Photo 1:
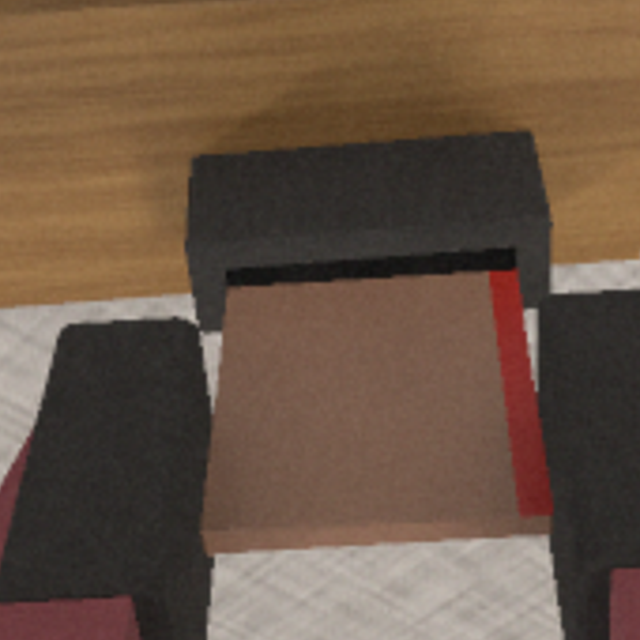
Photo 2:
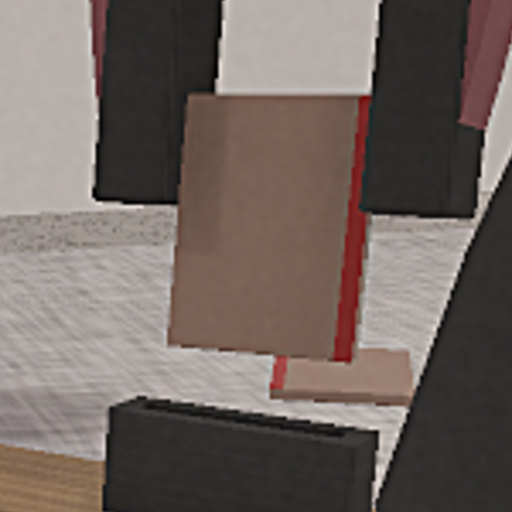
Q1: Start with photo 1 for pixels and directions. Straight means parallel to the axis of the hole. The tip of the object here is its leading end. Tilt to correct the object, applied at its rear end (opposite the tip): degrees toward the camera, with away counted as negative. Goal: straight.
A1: -6°

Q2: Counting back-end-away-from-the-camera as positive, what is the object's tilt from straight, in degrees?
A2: -6 degrees

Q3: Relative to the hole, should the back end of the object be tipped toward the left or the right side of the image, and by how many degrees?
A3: Toward the right side, 2 degrees

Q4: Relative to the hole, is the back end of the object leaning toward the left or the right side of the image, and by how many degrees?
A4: Toward the left side, 2 degrees

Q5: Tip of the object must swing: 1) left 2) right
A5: 1

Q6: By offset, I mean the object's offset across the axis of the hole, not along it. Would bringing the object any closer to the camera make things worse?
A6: Yes

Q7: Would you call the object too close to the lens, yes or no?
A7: Yes
